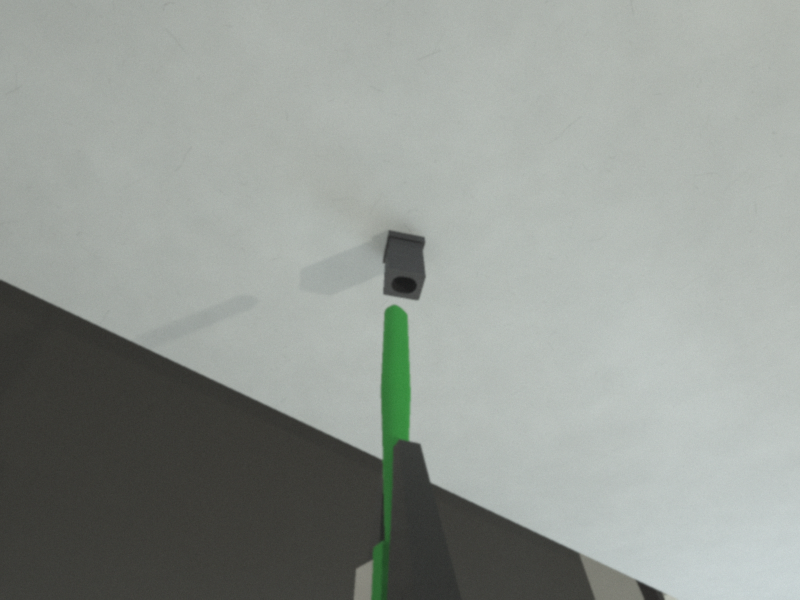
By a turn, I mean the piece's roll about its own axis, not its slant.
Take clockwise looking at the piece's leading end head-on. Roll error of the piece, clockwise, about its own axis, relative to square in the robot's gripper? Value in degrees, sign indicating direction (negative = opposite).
-19

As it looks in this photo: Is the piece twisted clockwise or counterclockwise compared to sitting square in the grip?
Clockwise

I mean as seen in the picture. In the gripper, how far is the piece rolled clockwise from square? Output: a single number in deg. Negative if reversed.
19
